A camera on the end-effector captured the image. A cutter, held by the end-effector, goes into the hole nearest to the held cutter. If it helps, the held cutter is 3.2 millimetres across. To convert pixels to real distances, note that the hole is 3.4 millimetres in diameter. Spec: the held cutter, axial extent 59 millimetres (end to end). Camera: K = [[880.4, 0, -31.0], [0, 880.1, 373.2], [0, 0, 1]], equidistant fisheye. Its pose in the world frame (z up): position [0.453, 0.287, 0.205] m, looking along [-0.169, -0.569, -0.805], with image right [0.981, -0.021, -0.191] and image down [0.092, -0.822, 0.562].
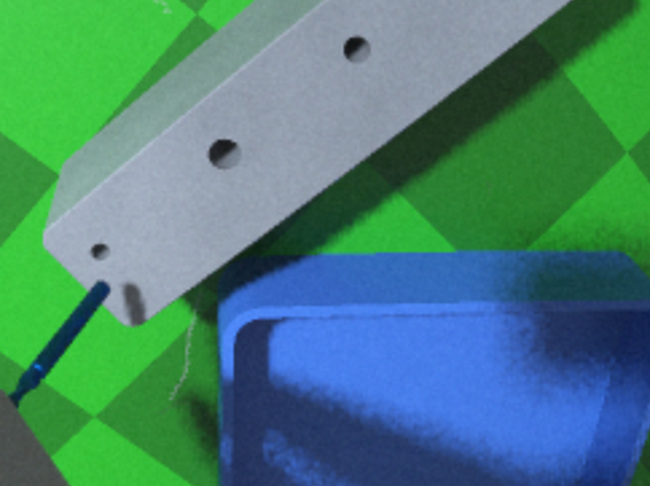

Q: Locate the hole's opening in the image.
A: [100, 252]
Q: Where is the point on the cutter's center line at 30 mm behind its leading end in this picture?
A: [26, 385]
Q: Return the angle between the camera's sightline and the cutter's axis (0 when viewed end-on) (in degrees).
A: 40°
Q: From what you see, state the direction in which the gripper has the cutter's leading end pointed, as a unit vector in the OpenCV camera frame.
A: [0.50, -0.58, 0.65]
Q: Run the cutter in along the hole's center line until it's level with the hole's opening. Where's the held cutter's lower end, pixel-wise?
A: [106, 263]
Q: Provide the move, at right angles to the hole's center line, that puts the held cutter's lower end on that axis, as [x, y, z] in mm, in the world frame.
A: [-1.1, 2.2, 0.0]
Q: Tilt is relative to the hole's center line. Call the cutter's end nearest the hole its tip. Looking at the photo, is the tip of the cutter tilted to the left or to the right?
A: To the right.
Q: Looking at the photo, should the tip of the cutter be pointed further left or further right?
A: It should be pointed further left.
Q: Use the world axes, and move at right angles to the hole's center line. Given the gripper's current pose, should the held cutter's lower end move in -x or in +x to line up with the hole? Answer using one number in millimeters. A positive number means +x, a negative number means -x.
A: -1.1
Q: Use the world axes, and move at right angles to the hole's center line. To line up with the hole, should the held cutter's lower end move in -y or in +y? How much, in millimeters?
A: +y, 2.2 mm
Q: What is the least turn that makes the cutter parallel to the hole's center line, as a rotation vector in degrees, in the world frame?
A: [-6, 19, 0]
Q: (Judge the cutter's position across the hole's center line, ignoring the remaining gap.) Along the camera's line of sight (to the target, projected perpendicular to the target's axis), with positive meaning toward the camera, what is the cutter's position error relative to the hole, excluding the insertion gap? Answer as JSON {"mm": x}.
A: {"mm": -2.1}
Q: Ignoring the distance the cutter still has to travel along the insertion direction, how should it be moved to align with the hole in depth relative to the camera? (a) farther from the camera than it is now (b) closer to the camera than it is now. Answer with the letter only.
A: b
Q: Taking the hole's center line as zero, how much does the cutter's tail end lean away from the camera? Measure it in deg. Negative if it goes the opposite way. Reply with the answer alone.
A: 7
